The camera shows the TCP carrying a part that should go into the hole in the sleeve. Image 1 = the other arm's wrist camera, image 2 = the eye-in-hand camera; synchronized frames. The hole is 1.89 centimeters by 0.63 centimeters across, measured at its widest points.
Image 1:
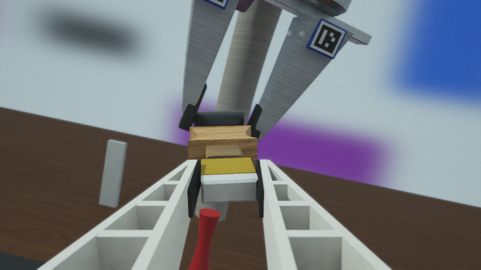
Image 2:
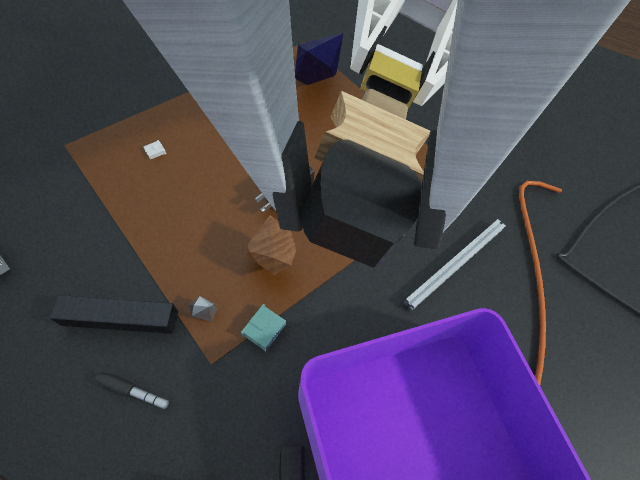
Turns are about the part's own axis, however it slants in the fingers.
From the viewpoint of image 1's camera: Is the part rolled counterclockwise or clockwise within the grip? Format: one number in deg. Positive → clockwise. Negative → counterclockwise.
-23
